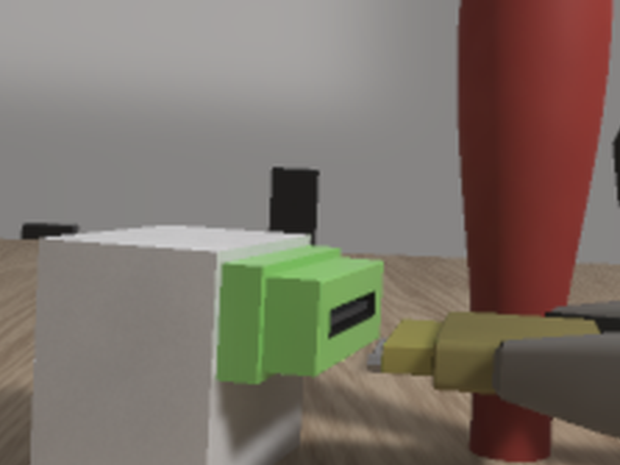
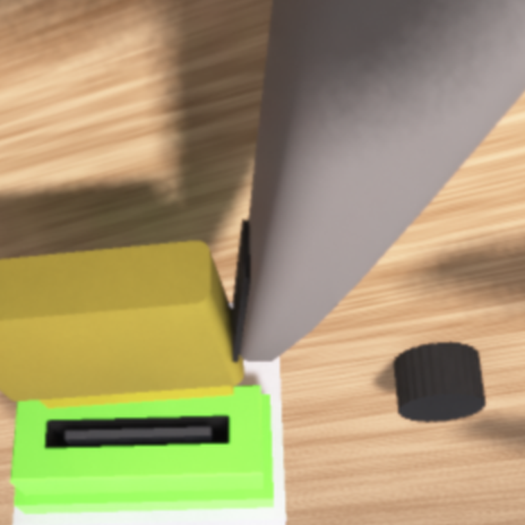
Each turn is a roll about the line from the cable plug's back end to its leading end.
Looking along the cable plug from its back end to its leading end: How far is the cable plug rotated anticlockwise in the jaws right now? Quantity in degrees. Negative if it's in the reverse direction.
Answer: 0.0
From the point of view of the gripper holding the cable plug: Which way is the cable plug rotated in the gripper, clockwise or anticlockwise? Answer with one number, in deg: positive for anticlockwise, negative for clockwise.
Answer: 0.0
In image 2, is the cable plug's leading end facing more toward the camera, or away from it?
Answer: Away
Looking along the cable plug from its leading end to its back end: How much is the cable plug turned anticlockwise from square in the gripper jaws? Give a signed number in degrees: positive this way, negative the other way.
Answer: 0.0
